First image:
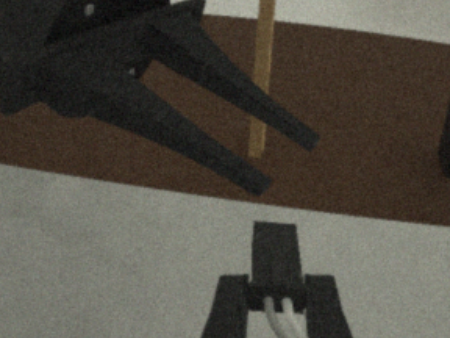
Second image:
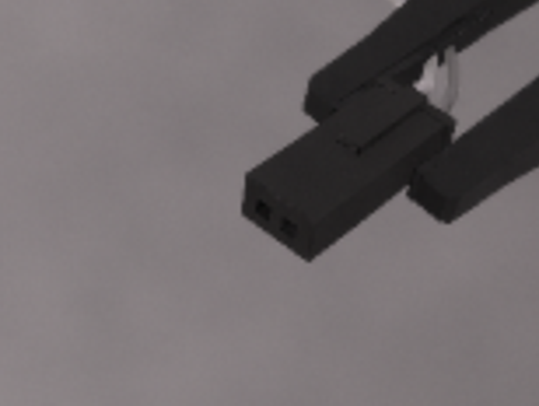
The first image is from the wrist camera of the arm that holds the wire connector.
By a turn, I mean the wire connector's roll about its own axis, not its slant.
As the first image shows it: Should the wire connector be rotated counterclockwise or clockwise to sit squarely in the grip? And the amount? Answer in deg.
counterclockwise, 6 degrees
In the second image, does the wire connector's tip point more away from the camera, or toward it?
toward
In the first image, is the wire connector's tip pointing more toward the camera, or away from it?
away
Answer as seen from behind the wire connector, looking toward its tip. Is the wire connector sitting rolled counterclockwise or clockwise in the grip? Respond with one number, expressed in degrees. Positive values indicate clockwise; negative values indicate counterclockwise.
6
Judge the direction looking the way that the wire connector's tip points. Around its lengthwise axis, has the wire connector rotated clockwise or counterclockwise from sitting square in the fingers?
clockwise
